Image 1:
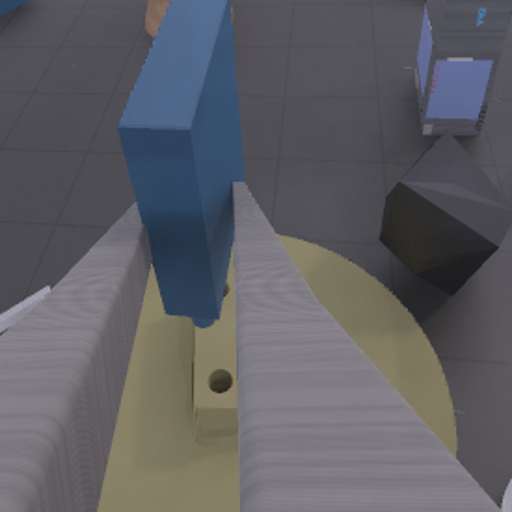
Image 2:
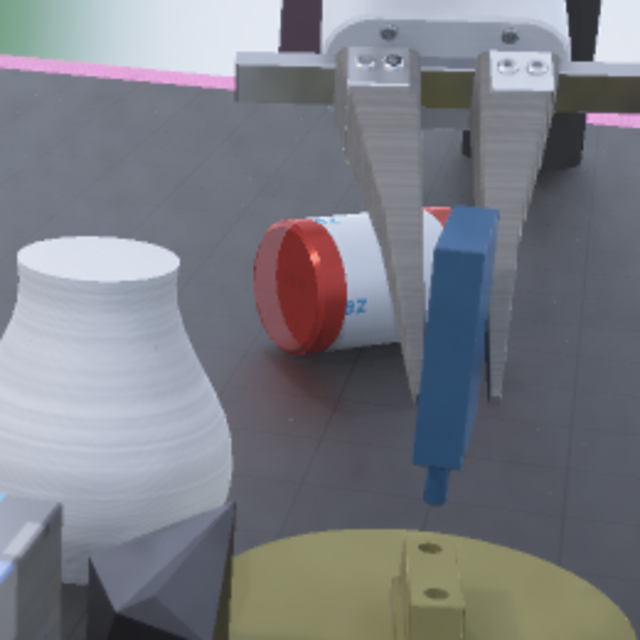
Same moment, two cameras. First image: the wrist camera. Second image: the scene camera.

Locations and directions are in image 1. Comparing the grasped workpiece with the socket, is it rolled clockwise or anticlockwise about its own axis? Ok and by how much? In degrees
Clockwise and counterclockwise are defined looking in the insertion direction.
9.8 degrees clockwise
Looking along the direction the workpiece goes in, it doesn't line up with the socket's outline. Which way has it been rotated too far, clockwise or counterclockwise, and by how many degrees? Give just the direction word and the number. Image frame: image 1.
clockwise 9.8
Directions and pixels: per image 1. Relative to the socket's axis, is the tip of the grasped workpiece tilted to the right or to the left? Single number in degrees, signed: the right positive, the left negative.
0.0
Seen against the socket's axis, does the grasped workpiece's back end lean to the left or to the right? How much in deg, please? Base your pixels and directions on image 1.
0.0 degrees
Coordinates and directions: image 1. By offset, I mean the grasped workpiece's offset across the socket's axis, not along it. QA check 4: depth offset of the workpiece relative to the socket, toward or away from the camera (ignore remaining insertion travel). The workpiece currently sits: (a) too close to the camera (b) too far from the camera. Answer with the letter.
b
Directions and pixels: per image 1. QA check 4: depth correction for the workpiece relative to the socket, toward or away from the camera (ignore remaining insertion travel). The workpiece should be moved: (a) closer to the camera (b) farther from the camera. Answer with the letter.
a
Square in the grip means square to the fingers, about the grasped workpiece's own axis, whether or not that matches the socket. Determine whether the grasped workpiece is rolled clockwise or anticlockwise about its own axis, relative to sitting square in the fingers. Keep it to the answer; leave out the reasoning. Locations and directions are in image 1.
clockwise
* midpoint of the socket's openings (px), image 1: x=219, y=332
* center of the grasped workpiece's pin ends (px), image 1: x=213, y=269
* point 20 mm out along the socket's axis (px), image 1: x=212, y=290
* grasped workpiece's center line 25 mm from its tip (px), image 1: x=203, y=201
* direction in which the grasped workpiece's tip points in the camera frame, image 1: [0.11, 0.74, 0.66]
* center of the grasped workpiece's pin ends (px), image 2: x=440, y=481
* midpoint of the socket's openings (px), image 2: x=433, y=570
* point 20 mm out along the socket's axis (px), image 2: x=441, y=499
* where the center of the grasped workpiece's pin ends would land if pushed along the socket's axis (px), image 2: x=430, y=573
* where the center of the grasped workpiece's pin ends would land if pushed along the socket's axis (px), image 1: x=222, y=325
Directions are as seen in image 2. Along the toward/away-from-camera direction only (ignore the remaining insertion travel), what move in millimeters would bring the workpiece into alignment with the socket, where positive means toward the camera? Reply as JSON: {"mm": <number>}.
{"mm": -2.2}
